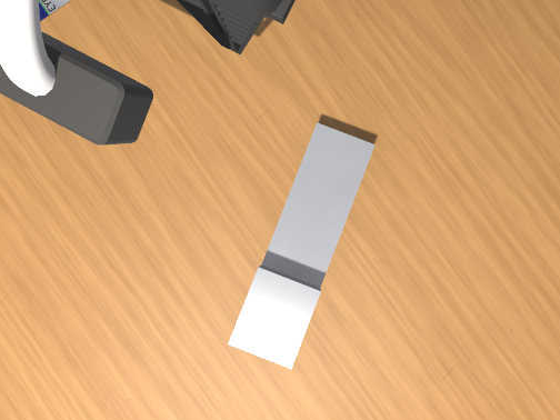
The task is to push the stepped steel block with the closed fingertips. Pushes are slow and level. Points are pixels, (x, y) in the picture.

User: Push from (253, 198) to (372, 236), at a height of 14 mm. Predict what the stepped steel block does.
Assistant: It slides, and turns clockwise by about 45° (seen from above).
